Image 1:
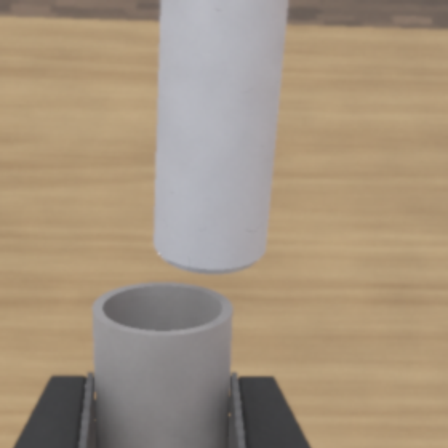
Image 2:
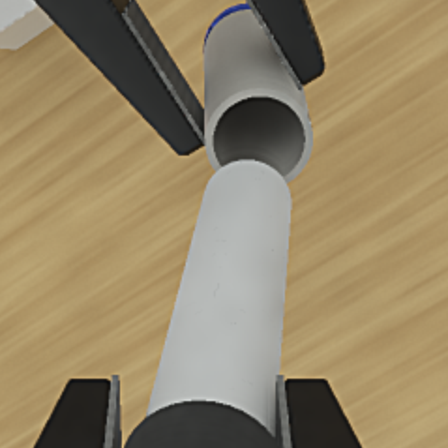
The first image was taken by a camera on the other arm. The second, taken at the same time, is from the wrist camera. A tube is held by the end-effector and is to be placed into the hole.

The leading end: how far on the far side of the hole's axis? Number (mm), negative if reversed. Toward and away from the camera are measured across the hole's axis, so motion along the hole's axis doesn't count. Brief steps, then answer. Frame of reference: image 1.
Image 1: leading end at [209, 251], hole at [162, 307]
Image 2: leading end at [247, 201], hole at [259, 141]
Let g be the gap along the axis, d the offset away from image 1's camera, and s the offset to the right in image 1
s ≈ 5.7 mm
In image 1 it looks 7.0 mm out along the axis: 0.93 g + 0.38 d - 0.01 s = 7.0
In image 2 it looks 9.0 mm out along the axis: 0.35 g + 0.86 d + 0.37 s = 9.0
Solving: g = 5.2 mm, d = 5.9 mm
Final answer: 5.9
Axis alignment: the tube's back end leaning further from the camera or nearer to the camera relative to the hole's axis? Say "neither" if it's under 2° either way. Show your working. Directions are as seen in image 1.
If it were straight, the tube would be seen about 71° from end-on
It's seen about 64° from end-on
Its back end leans 71 - 64 = 7° nearer to the camera, so its leading end points further from the camera
Final answer: nearer
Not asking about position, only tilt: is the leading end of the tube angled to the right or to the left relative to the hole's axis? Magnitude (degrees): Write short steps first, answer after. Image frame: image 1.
Leading end at [209, 251]
20 mm back along its center line: [218, 93]
If it were straight, that would be at [212, 87]
The difference has a component of 5.5 px to the right
At about 8.66 px/mm, that's 5.5 / 8.66 = 0.6 mm
Its back end leans asin(0.6 / 20) = 2° that way, so its leading end points to the left
Final answer: 2° left
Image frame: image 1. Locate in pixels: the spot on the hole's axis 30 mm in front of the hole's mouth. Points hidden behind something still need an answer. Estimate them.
[163, 53]
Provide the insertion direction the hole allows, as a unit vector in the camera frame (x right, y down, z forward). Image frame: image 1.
[0.00, 0.89, 0.45]
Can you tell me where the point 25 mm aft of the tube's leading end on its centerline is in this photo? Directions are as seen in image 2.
[238, 257]
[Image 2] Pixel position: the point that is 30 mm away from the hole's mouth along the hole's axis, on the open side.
[267, 218]
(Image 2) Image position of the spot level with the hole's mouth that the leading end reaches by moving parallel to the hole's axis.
[246, 188]
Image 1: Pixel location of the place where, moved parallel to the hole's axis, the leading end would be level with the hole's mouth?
[208, 290]
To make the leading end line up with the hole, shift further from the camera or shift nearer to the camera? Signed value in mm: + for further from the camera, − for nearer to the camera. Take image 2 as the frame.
-7.7
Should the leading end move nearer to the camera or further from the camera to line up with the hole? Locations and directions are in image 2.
nearer
